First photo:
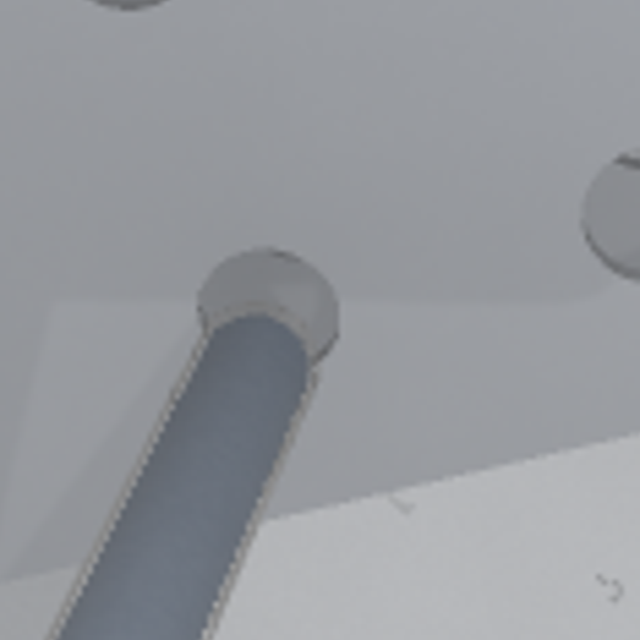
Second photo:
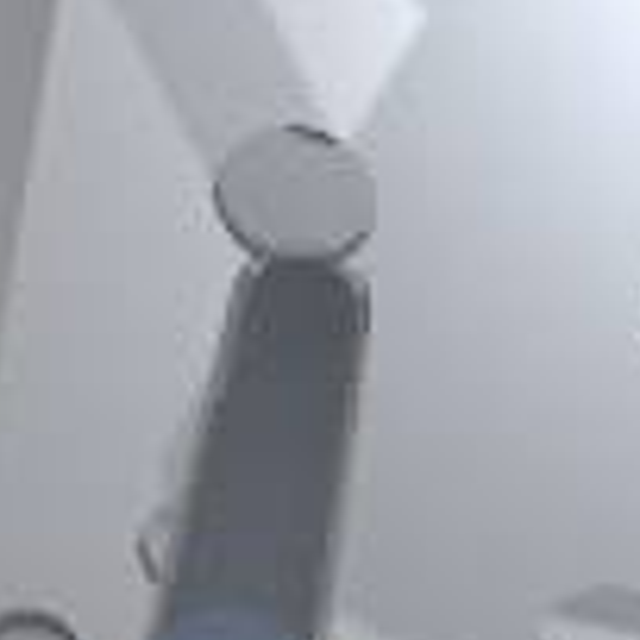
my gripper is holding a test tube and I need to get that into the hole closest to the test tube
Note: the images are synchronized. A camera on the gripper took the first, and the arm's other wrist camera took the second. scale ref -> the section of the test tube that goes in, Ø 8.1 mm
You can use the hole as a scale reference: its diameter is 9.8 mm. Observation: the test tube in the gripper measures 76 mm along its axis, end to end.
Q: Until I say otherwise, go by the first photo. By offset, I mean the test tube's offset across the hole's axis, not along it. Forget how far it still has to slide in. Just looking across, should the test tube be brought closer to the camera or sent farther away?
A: farther away
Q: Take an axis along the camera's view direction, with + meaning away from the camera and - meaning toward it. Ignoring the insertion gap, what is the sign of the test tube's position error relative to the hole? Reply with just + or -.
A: -
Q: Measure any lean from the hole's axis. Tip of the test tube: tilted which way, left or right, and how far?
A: 5° to the right
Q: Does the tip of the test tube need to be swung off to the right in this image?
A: No.
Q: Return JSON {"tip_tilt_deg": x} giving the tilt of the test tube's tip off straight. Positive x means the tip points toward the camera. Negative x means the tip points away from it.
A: {"tip_tilt_deg": 2}
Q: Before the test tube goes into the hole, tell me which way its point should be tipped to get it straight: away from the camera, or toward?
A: Away
